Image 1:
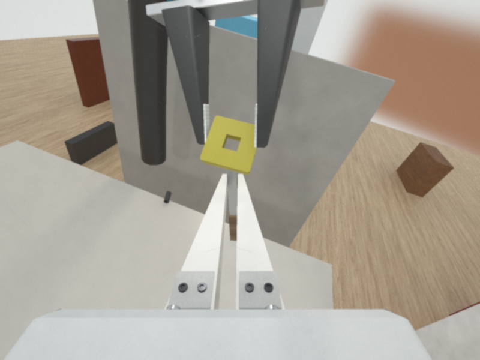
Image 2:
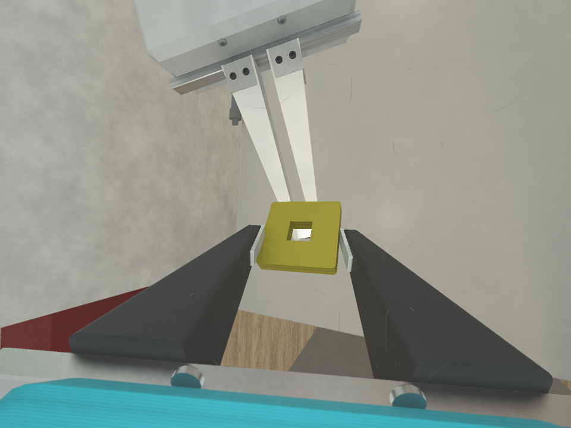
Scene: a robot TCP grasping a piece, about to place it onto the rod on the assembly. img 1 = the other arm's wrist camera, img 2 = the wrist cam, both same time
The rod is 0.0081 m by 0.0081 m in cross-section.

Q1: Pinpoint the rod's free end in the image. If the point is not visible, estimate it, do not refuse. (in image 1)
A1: [232, 164]
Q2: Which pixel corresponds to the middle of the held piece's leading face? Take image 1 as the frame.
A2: [232, 146]
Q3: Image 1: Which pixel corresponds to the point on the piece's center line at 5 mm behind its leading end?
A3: [231, 143]
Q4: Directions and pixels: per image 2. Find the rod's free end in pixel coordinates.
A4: [304, 230]
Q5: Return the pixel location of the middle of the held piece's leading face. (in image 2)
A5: [302, 238]
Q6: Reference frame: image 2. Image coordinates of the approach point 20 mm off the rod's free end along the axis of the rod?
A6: [300, 229]
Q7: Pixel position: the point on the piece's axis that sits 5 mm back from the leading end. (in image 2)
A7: [300, 232]
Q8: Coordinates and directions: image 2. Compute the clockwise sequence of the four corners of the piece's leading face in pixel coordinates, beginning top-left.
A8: [275, 209], [342, 209], [336, 275], [259, 269]
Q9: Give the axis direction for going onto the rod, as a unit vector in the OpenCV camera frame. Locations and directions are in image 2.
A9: [0.16, 0.08, 0.98]
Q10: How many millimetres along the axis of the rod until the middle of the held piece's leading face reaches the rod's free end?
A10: 14 mm
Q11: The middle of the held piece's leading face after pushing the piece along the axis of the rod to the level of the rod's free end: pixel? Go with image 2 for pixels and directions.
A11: [304, 237]
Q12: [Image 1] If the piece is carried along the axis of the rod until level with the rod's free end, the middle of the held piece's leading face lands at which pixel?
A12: [232, 161]
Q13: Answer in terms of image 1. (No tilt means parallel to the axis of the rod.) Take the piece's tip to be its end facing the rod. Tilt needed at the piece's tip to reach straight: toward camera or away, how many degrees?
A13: Toward, 33.6°
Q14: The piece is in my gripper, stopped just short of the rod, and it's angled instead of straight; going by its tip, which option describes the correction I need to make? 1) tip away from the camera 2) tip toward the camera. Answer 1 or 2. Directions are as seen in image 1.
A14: 2
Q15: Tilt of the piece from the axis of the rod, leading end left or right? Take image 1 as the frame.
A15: right
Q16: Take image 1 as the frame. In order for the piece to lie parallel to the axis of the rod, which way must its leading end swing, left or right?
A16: left
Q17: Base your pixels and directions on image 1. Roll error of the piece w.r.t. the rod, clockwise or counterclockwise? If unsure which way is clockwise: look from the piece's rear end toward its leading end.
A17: clockwise
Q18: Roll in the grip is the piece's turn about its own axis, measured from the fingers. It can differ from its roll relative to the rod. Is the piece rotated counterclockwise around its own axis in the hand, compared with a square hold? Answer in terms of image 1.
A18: no
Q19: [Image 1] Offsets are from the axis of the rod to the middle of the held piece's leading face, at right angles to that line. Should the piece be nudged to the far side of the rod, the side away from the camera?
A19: No
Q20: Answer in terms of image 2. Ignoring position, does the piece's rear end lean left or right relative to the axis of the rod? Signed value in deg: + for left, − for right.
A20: 5.8
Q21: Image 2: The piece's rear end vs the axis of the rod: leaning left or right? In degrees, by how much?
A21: 5.8 degrees left
